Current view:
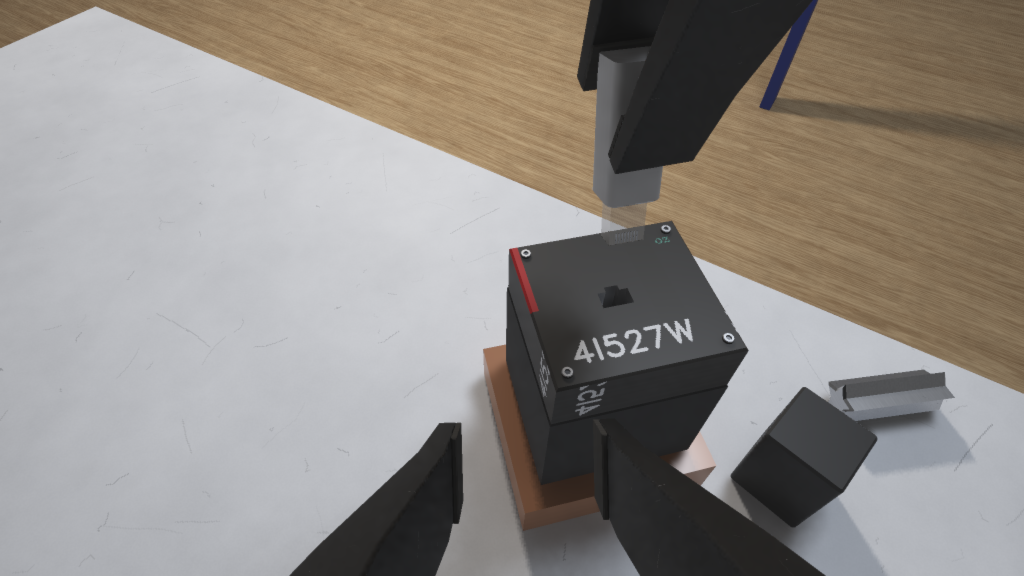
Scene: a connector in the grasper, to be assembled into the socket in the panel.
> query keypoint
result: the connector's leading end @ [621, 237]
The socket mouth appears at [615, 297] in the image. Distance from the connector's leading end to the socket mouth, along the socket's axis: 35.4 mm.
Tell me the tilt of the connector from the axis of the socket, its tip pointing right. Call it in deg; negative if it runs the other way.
7.8
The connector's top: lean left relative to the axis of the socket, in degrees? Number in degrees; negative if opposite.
7.8
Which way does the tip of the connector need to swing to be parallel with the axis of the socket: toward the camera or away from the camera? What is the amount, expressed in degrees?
14.4 deg away
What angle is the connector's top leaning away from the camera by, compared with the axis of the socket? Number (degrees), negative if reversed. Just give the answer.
14.4
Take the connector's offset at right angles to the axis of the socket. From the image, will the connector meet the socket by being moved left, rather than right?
No
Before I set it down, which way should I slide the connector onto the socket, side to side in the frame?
Right
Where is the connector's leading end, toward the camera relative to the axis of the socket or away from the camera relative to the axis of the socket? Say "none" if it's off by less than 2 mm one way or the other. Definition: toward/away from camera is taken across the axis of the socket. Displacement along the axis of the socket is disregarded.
Toward
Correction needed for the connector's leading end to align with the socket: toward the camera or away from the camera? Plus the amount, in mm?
4.1 mm away
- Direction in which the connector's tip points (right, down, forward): [0.05, 0.81, 0.58]
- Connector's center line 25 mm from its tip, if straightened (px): [636, 177]
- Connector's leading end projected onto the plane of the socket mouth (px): [605, 304]
